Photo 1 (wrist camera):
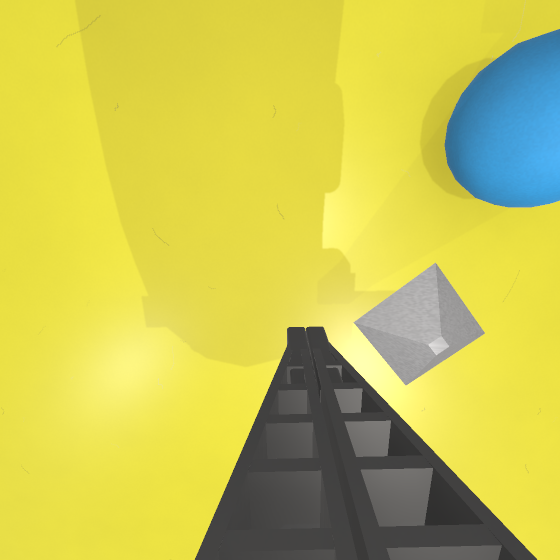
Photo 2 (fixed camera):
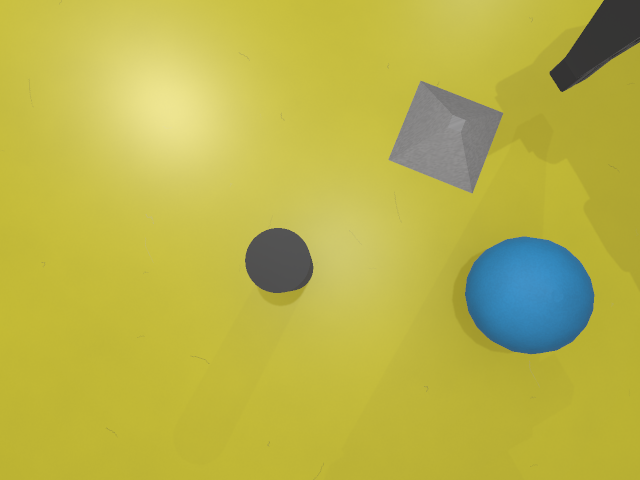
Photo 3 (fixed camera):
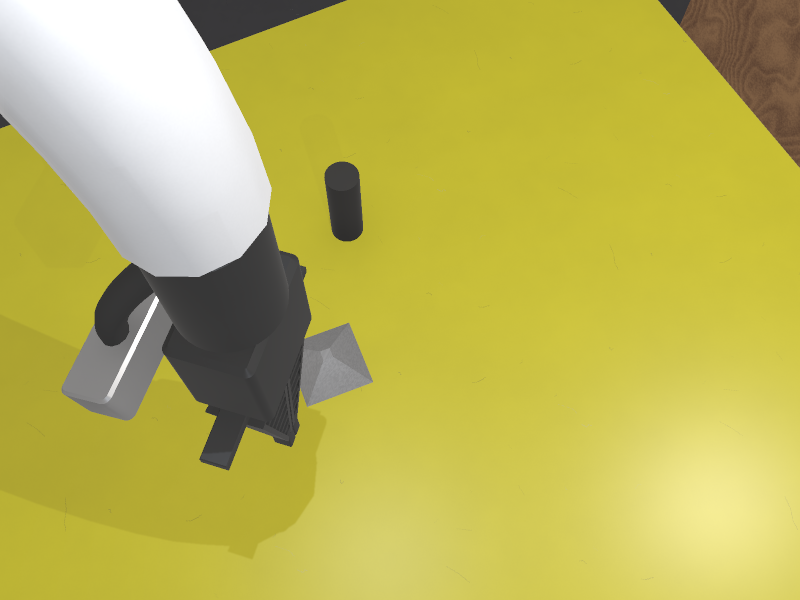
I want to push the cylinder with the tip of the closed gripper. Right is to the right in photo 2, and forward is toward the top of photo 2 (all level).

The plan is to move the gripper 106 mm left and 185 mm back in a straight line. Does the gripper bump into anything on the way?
Yes
